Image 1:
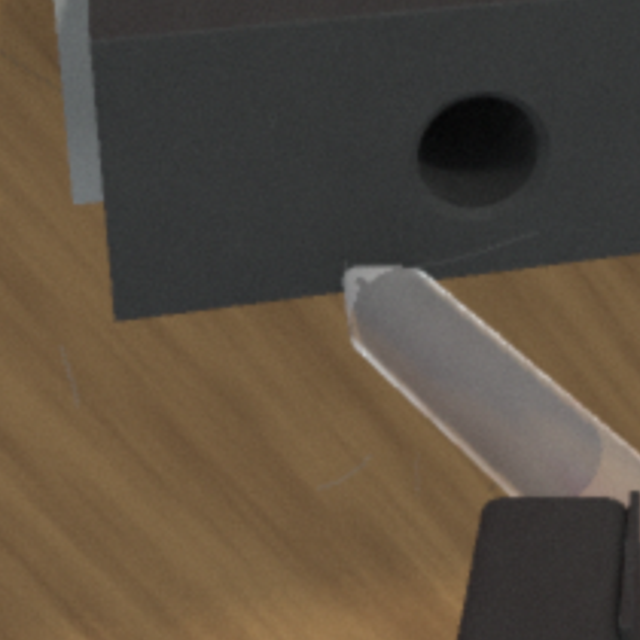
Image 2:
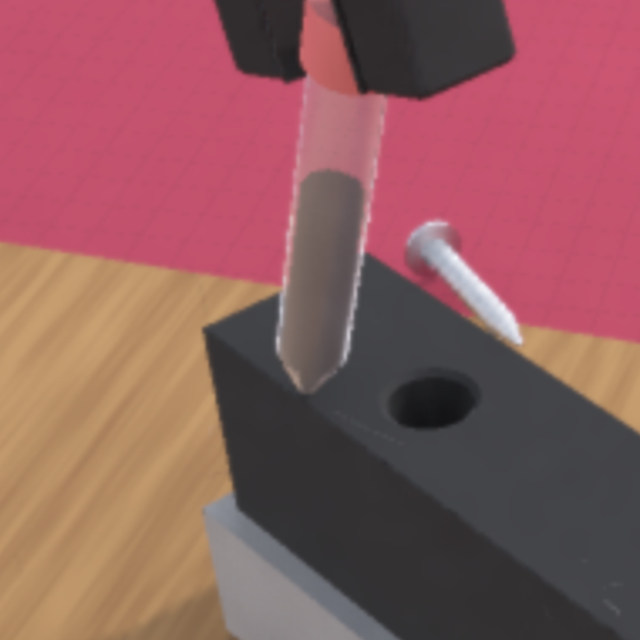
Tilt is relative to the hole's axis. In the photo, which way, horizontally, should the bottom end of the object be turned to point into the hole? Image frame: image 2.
Right

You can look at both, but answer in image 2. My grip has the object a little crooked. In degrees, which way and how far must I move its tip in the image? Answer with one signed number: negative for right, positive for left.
-10°

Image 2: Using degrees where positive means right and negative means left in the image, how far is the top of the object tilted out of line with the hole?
10°

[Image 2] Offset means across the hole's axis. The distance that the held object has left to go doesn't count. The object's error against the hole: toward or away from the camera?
Away

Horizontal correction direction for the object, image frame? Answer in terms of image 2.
right

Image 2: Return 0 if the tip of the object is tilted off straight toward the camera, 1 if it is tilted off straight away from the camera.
1

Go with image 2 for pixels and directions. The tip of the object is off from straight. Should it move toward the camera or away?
toward
